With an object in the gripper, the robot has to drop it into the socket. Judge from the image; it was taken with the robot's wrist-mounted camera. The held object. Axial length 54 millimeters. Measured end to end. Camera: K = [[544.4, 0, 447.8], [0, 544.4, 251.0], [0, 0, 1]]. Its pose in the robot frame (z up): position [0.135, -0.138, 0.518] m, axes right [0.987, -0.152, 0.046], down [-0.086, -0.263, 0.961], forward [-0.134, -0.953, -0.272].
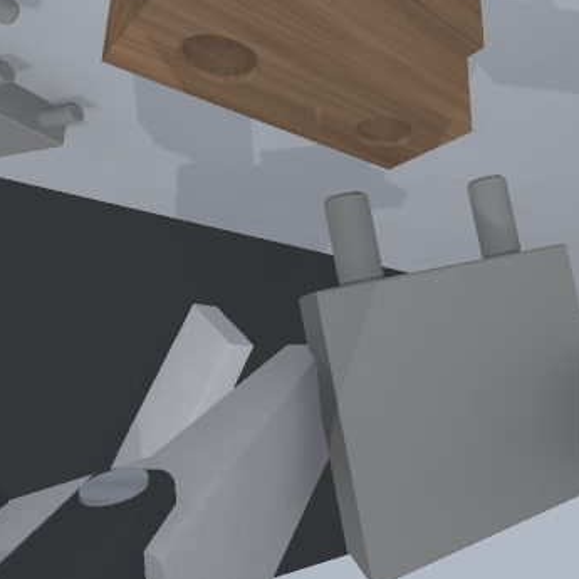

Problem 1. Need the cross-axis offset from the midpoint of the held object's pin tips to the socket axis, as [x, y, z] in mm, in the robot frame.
[-10.2, 21.2, 0.0]
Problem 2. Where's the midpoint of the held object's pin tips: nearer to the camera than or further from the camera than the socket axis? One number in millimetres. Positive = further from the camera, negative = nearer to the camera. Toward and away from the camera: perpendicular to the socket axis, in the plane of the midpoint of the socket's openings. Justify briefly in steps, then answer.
Tip at [419, 187], socket at [312, 101]
Gap along the axis ≈ 5.0 mm
Pushed straight in, it lands at [418, 159]
Its miss has a component of 55.6 px further from the camera
Scale that way ≈ 3.18 px/mm
Offset = 55.6 / 3.18 = 17.5 mm
Answer: 17.5
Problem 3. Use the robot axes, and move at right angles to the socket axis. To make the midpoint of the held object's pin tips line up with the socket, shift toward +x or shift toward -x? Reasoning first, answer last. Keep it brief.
Move to the right ≈ -15.7 mm, along [0.96, -0.28, 0.00]
Move further from the camera ≈ -17.5 mm, along [-0.28, -0.96, 0.00]
x: -15.7 × 0.96 + -17.5 × -0.28 = -10.2 mm
Answer: -x
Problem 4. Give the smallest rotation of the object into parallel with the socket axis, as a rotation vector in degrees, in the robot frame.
[-14, -7, 0]
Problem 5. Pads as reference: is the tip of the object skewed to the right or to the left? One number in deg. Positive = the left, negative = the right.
12
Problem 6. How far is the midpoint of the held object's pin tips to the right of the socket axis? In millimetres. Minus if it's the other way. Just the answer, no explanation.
15.7
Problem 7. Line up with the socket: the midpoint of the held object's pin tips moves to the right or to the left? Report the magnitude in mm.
Left, 15.7 mm
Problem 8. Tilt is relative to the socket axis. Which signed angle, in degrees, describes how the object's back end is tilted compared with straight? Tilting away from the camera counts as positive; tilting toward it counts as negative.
+11°
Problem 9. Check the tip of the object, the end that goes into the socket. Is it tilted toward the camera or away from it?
Toward the camera
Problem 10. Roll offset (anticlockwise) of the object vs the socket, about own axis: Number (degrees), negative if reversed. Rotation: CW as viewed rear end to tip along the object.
25
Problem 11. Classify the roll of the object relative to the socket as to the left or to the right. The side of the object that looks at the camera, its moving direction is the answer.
Left
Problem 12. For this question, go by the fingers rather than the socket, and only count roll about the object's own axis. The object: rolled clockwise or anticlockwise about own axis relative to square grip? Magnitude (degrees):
Clockwise, 26°
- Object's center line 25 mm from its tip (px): [450, 335]
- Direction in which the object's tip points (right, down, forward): [-0.20, -0.98, 0.06]
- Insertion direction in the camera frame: [-0.05, -0.96, 0.27]
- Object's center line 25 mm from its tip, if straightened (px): [424, 338]
